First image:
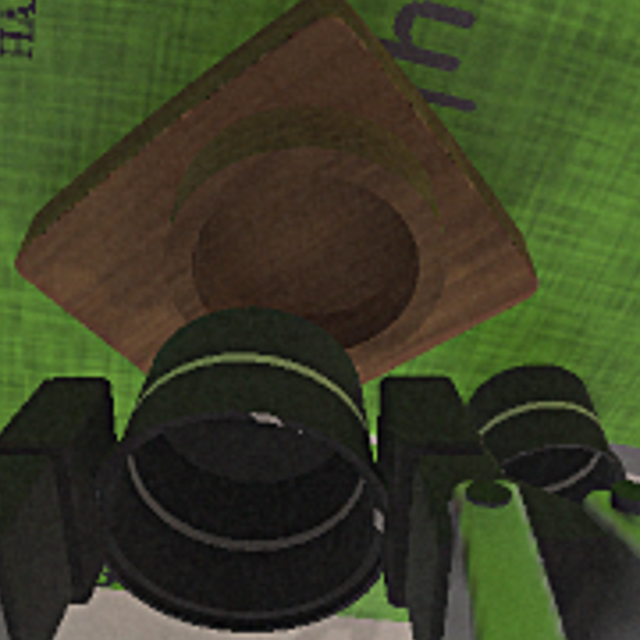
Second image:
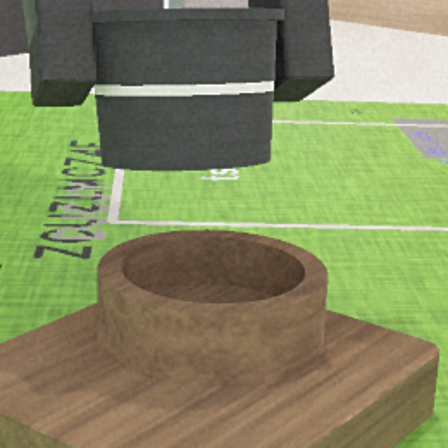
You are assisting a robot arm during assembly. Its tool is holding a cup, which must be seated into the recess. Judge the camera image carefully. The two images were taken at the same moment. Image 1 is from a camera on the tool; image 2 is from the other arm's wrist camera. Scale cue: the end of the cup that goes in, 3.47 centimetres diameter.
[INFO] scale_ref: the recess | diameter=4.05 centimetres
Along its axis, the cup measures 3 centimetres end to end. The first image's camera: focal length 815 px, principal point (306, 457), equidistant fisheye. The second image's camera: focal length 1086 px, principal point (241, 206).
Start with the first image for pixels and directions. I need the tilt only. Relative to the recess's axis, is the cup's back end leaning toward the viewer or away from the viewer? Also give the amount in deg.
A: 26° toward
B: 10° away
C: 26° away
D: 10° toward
D
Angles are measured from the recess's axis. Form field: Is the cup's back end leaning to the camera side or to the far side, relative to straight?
The back end leans 10° to the camera side.
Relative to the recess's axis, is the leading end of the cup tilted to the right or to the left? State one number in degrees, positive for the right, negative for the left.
1
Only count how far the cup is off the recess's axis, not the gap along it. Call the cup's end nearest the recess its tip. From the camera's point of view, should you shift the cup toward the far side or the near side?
The near side
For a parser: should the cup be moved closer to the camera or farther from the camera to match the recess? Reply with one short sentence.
It should be moved closer to the camera.
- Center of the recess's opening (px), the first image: (305, 272)
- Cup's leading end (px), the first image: (253, 401)
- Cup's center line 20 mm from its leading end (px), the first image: (244, 485)
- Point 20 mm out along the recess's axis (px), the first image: (305, 348)
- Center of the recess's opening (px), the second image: (213, 267)
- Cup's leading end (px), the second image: (186, 161)
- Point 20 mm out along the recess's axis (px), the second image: (216, 180)
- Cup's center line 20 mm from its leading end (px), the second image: (184, 63)
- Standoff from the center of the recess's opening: 26.1 mm
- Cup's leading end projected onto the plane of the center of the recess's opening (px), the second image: (183, 279)
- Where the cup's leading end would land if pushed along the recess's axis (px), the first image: (260, 298)
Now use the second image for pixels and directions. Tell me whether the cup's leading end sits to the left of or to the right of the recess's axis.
Left
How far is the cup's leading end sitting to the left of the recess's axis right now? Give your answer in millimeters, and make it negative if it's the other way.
6.5
